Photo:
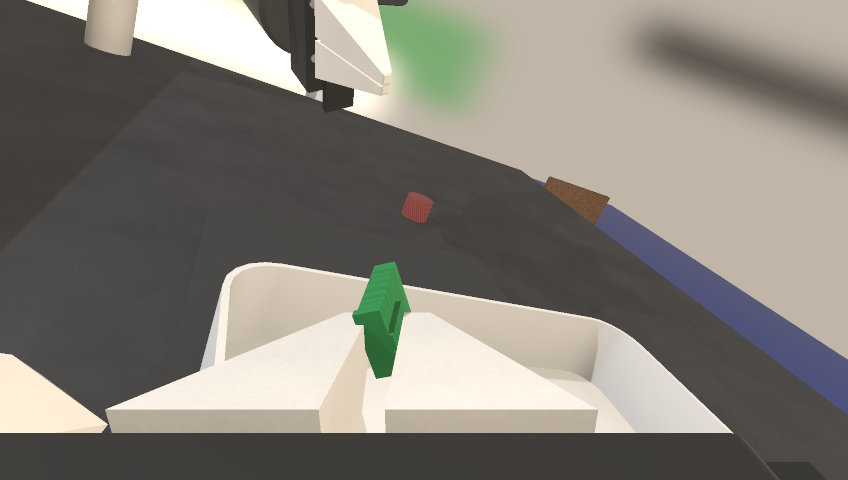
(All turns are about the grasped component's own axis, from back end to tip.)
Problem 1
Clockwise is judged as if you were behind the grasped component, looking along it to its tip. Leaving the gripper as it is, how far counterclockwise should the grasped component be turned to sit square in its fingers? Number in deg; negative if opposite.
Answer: -15
